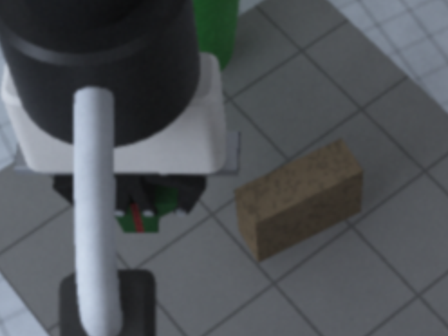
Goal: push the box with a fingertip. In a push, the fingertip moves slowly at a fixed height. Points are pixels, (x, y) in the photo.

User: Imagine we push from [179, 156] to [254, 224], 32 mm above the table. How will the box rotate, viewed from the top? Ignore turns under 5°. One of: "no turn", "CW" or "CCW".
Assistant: CCW
